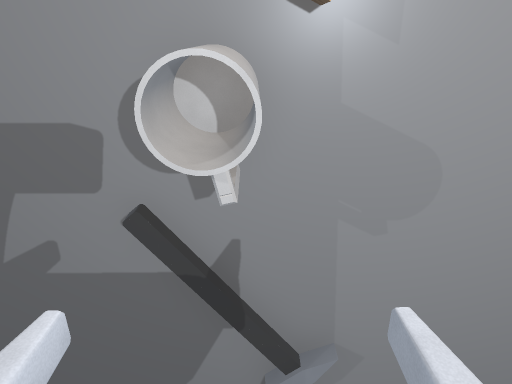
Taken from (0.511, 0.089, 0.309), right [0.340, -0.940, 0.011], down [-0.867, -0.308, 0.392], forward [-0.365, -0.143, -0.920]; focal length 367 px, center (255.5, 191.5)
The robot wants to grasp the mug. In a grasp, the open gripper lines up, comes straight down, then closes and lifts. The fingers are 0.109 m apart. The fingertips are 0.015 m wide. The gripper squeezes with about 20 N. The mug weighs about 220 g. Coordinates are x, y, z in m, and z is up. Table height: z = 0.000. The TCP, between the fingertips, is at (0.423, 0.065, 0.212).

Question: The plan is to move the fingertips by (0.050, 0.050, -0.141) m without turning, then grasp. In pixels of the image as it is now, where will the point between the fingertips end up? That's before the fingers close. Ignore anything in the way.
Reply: (190, 81)

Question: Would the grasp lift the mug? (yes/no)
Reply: yes
